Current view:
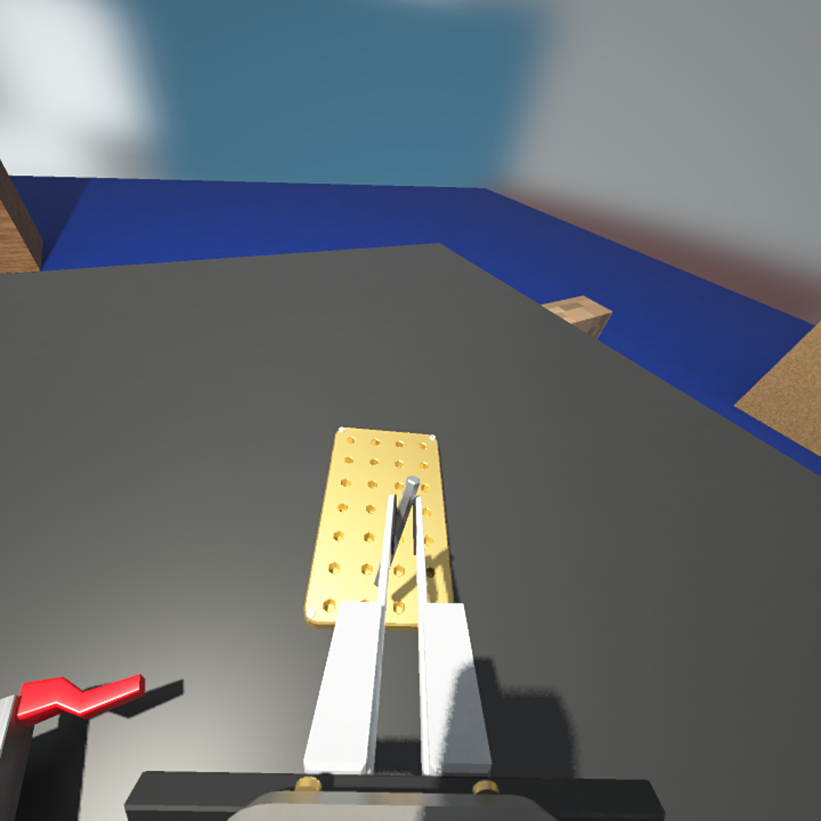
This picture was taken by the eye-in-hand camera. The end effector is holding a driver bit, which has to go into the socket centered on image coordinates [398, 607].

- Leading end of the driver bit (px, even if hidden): x=378, y=583
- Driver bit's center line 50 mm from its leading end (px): x=399, y=521
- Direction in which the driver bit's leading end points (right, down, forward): [-0.27, 0.87, 0.41]
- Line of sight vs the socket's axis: 19.4 degrees
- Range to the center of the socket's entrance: 27.9 cm
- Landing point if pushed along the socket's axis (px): x=373, y=606

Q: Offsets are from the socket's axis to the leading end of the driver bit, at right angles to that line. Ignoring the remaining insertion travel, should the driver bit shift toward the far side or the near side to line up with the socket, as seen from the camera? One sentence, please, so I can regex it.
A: It should shift toward the far side.

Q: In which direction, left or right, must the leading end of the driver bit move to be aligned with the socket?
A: Right

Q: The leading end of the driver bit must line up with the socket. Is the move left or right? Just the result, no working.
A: Right

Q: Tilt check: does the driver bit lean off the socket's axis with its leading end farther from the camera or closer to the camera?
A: Closer

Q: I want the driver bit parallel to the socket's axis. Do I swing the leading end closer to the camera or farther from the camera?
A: Farther

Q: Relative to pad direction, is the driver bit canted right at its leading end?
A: No
